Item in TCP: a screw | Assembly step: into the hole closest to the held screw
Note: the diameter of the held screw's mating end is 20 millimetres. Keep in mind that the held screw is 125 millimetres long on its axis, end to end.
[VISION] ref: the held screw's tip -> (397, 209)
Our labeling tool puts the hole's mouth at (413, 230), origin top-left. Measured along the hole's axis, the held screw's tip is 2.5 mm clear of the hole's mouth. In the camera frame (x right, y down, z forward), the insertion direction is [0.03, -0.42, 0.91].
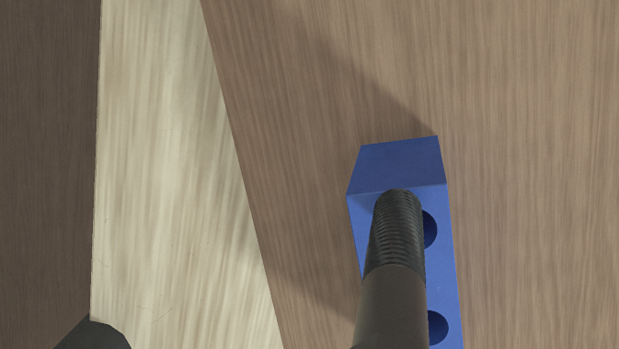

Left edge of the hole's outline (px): (389, 230)
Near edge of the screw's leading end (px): (398, 188)
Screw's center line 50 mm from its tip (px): (394, 270)
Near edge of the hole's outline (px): (413, 208)
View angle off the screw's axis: 23°
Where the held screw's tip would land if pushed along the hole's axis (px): (397, 207)

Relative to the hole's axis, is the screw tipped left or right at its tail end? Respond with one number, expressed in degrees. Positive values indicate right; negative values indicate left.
0

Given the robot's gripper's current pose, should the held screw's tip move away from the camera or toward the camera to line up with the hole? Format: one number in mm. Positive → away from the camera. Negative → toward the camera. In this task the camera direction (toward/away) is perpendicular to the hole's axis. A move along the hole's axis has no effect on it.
10

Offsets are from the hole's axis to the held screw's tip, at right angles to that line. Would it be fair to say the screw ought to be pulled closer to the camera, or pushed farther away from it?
pushed

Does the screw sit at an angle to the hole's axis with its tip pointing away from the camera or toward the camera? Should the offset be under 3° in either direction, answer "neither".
neither
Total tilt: 0°
